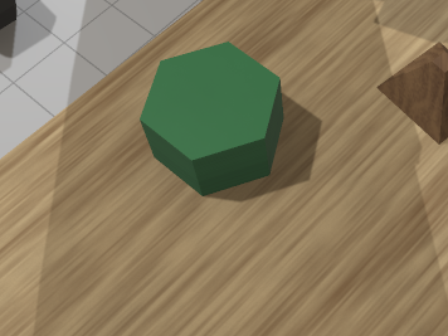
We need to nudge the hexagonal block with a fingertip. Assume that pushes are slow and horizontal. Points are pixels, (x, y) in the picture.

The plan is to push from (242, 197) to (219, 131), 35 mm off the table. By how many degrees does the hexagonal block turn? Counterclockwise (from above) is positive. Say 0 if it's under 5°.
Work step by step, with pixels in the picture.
In the picture, it goes mostly up.
The center of mass is at (215, 118). Projected to the push's height, it's at (212, 106).
The push's line passes through the center of mass.
Pushing up, through the center of mass, slides it with almost no turn.
Answer: 0
